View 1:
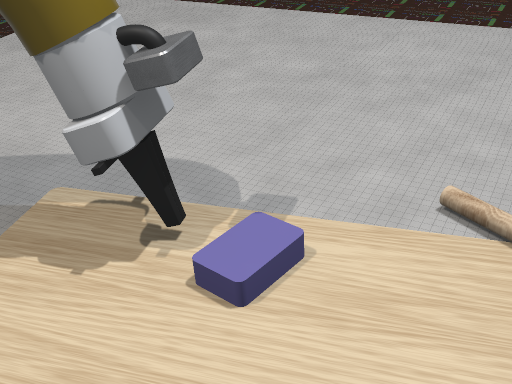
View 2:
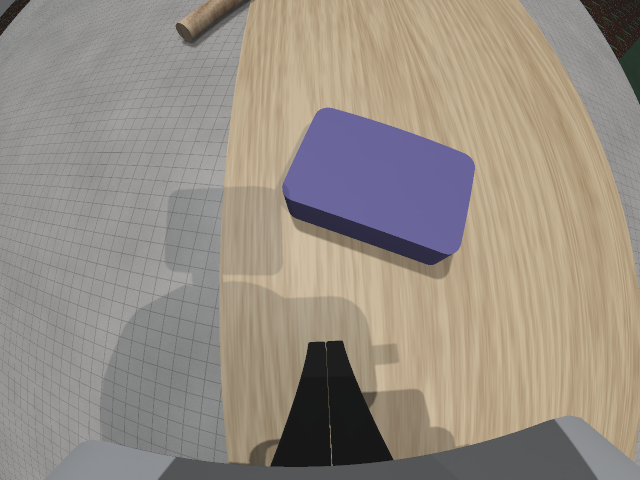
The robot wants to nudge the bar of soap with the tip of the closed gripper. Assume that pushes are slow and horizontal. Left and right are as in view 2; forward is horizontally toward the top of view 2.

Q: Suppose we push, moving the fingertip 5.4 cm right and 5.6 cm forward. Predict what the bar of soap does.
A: It slides, and turns counterclockwise by about 25° (seen from above).
